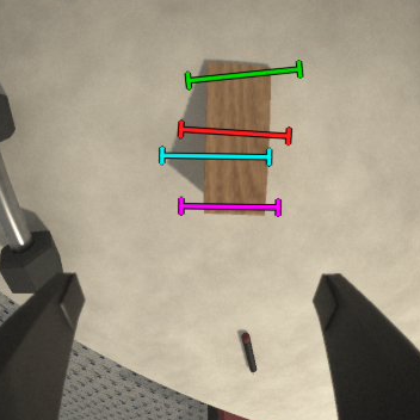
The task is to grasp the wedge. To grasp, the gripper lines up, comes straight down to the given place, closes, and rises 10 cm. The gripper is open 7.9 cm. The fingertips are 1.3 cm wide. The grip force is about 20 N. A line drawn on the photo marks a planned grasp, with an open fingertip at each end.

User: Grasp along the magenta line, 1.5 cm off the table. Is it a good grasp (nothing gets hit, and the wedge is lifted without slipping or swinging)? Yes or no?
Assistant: Yes
